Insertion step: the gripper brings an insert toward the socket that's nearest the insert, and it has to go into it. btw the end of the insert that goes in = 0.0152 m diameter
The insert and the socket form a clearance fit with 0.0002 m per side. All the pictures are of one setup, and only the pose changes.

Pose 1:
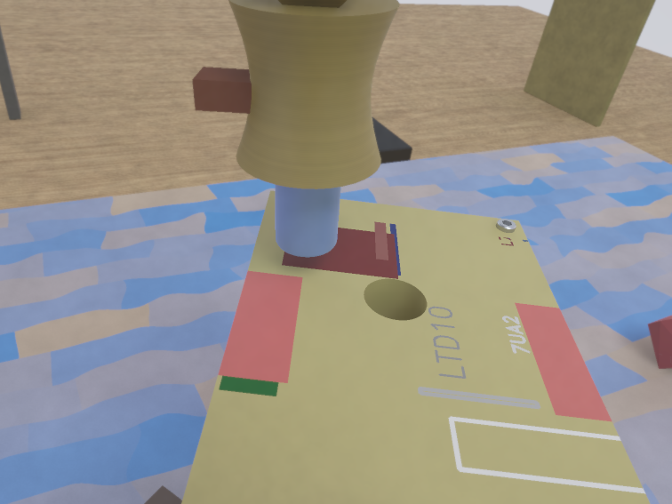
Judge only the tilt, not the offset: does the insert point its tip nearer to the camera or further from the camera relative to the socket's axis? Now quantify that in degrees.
0°
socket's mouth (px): [395, 298]
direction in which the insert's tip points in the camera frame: [-0.04, 0.81, 0.59]

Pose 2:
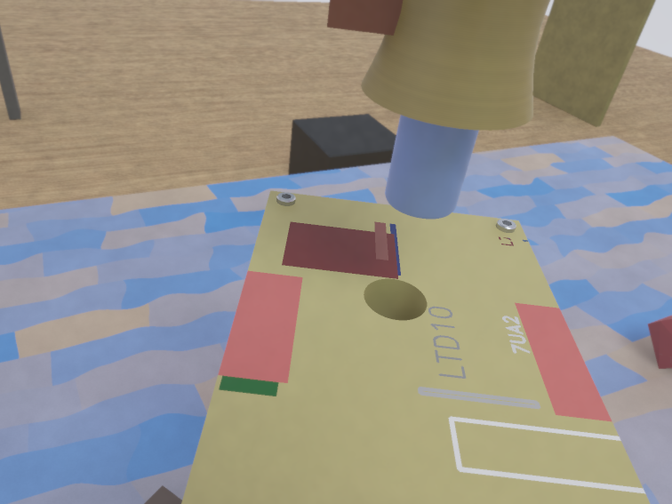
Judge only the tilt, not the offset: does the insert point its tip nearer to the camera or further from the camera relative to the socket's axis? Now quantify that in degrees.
0°
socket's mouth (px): [395, 298]
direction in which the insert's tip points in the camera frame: [-0.10, 0.80, 0.60]

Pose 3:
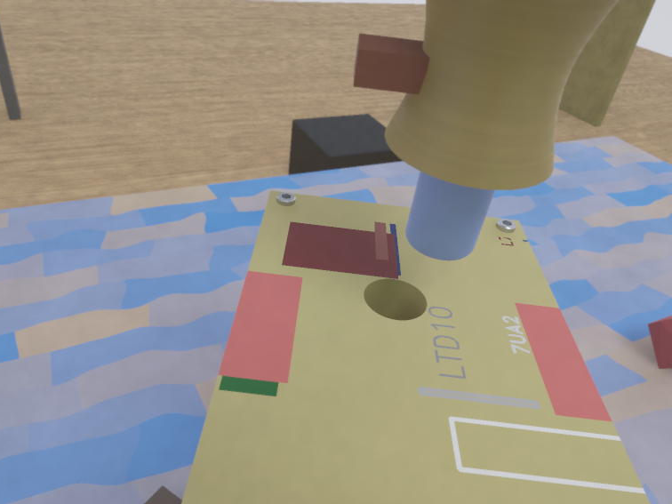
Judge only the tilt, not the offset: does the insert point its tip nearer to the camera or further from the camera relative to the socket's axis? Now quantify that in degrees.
3° further
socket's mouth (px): [395, 298]
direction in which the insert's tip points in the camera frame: [-0.09, 0.76, 0.64]
